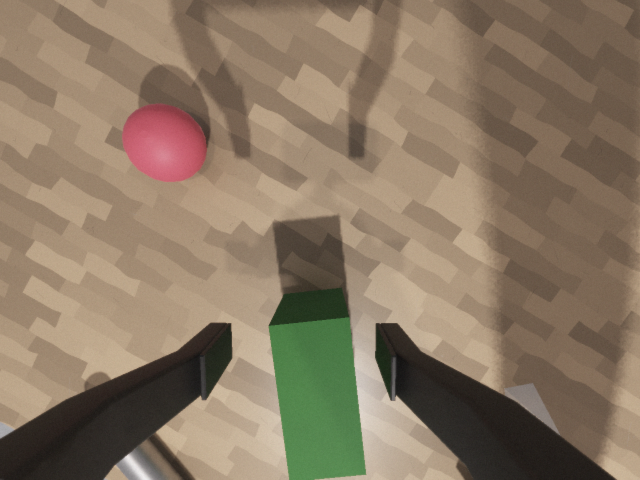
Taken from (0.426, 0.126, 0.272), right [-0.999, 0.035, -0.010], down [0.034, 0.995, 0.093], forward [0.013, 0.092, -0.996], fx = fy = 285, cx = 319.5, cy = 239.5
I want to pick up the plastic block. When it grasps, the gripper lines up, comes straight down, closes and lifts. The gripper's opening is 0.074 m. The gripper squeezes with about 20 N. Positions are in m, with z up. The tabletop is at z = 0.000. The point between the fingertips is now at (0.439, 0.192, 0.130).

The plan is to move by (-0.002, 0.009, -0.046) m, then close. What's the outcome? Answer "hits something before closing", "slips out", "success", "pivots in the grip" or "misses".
misses
